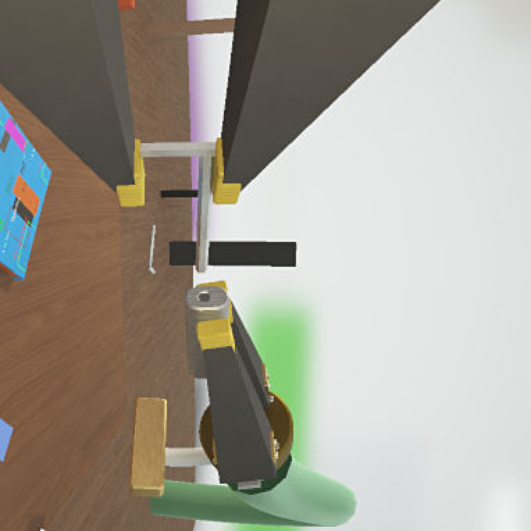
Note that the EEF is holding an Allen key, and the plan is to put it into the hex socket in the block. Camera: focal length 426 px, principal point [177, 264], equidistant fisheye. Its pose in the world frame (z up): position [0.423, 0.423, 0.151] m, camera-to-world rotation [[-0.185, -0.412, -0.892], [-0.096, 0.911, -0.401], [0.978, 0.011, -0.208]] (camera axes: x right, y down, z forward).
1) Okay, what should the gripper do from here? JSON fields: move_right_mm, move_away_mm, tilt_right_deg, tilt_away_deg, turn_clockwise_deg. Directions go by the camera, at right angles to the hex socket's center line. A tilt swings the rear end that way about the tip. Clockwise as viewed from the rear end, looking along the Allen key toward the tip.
{"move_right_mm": 1.1, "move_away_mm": -8.9, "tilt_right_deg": -2, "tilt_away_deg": 5, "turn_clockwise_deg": 2}
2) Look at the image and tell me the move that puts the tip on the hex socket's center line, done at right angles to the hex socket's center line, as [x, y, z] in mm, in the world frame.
[3.0, 8.2, 2.2]
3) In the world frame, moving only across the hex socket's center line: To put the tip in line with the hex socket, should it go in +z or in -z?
+z
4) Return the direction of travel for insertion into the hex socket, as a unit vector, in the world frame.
[-0.93, 0.37, -0.09]
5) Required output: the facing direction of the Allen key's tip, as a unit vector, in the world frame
[-0.95, 0.28, -0.14]
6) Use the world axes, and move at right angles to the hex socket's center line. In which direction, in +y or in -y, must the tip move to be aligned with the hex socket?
+y
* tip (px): [201, 269]
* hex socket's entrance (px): [204, 296]
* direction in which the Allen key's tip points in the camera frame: [0.01, 0.65, 0.76]
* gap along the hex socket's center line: 0.64 cm
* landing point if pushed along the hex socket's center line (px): [201, 280]
